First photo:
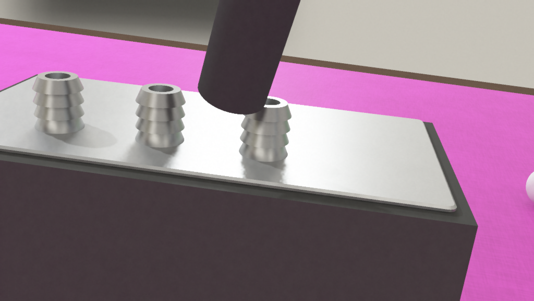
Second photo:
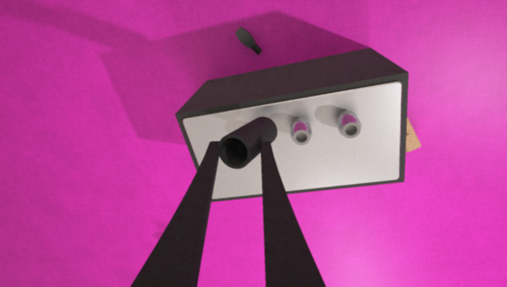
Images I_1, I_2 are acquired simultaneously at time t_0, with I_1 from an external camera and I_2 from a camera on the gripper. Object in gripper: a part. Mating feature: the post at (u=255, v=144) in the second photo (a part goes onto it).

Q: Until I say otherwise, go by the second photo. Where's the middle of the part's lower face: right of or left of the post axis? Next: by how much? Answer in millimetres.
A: Right, 4.7 mm

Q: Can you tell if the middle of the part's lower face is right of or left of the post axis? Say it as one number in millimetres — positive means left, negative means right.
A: -4.7

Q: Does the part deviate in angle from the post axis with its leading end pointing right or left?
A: Right

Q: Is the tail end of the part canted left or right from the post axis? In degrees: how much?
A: Left, 18 degrees

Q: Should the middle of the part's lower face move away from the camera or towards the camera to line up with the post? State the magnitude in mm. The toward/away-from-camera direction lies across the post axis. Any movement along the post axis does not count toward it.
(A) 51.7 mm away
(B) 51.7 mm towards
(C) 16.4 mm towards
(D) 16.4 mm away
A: D

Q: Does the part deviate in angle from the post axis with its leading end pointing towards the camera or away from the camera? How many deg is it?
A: Away, 8 degrees

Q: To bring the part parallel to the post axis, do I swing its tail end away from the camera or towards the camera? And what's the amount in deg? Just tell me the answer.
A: Away, 8 degrees
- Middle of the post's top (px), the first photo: (267, 101)
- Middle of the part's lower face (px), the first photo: (231, 94)
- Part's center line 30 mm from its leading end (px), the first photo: (256, 10)
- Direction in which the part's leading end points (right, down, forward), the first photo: [-0.28, 0.77, 0.57]
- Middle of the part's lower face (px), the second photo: (263, 130)
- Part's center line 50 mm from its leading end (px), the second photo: (235, 150)
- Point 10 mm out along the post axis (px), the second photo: (253, 150)
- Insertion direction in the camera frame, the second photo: [0.11, -0.48, 0.87]
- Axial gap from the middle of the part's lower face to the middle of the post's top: 4.8 mm
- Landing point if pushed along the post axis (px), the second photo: (264, 128)
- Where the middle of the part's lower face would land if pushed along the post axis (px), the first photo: (230, 108)

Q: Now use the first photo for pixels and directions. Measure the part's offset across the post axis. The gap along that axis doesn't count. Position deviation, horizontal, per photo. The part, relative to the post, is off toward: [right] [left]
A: Left

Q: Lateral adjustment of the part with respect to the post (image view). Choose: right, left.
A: Right
